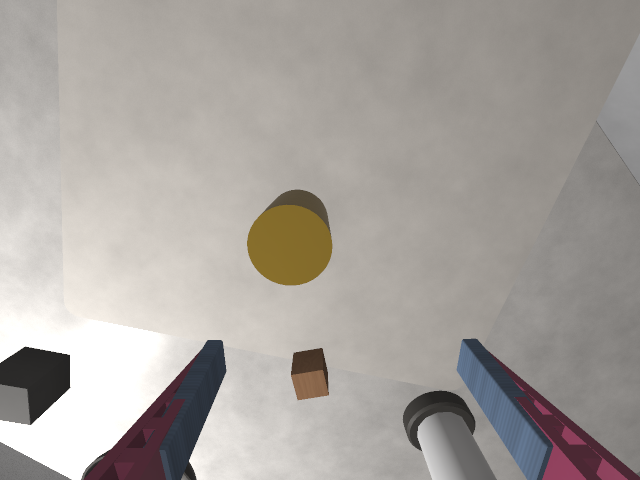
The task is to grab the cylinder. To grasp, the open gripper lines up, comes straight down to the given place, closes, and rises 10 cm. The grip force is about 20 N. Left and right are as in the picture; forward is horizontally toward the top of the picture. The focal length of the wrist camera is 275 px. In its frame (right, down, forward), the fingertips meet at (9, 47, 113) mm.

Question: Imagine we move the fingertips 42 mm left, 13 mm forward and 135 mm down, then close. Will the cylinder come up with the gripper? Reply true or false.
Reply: true

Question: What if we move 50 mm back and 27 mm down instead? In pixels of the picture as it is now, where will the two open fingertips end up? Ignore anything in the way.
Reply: (249, 395) and (421, 394)

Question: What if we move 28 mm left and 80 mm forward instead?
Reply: (113, 151) and (409, 151)

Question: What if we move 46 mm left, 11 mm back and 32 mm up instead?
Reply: (47, 458) and (356, 456)

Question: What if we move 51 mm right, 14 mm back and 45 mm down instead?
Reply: (339, 321) and (503, 320)
